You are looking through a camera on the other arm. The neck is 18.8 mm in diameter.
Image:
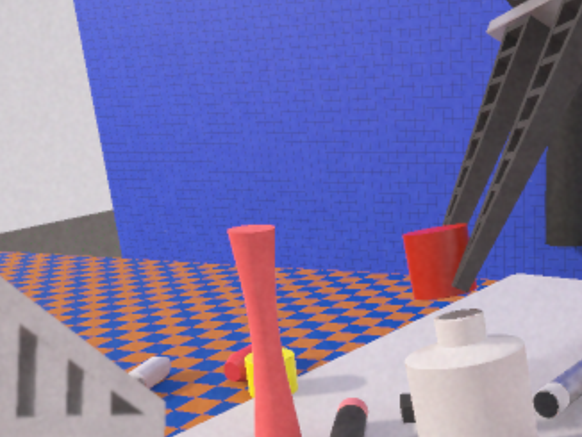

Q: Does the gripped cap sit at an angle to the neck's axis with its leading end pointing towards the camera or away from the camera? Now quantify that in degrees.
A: 0°
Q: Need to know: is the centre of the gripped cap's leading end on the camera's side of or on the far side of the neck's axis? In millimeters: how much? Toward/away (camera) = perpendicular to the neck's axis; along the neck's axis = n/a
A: Unclear from this view: somewhere between 4.0 mm to the camera's side and 11.0 mm to the far side. I'd look again from closer, or from another side.
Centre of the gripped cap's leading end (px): (445, 293)
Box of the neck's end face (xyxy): [433, 308, 483, 320]
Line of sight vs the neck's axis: 79°
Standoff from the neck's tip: 8.1 mm
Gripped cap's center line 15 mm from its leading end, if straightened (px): (438, 253)
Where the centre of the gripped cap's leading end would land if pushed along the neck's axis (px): (448, 313)
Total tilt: 0°
